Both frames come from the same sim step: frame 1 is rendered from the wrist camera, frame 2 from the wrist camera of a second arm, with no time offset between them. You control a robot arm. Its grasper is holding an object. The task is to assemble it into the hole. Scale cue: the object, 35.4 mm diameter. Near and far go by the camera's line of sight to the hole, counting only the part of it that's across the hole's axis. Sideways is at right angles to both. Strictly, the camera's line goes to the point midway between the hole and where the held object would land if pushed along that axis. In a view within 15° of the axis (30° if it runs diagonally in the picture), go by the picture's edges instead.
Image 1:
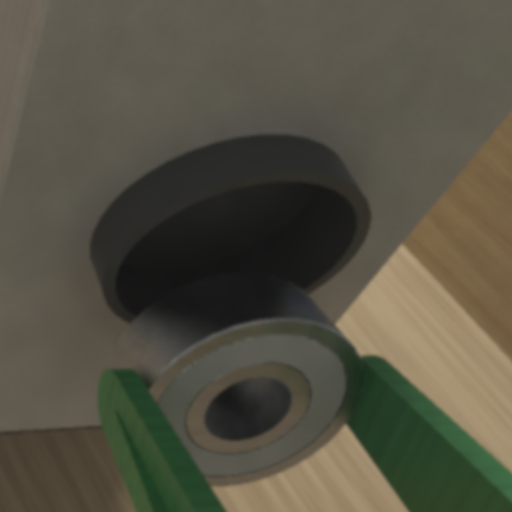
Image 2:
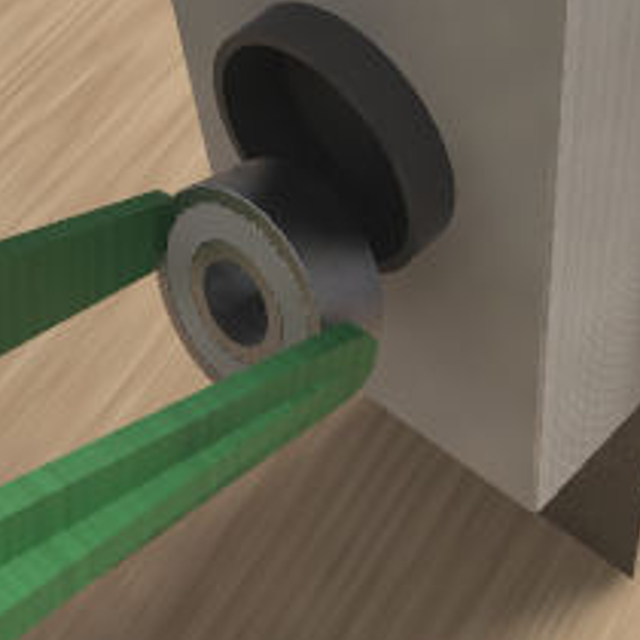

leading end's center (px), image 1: [212, 359]
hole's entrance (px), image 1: [232, 261]
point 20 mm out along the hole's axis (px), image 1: [283, 370]
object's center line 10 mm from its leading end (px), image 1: [240, 399]
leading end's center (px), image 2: [295, 272]
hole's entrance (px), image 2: [312, 158]
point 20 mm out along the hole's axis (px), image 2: [210, 241]
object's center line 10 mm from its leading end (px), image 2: [246, 297]
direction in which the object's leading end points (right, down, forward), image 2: [0.66, -0.42, 0.62]
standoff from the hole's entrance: 7 mm
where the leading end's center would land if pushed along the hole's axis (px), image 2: [328, 244]
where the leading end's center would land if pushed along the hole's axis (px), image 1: [198, 324]
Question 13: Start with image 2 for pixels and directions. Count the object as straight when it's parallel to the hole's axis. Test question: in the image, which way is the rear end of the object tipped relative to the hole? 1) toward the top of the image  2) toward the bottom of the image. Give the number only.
1
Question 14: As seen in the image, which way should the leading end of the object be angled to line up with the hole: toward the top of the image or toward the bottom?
top
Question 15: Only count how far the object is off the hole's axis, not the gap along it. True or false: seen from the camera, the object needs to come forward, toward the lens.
True
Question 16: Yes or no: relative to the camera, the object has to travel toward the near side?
Yes
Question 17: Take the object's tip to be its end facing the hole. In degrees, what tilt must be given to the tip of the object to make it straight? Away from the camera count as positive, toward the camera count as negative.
-14°
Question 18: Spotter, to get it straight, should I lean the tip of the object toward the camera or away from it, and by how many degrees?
Toward the camera, 14°
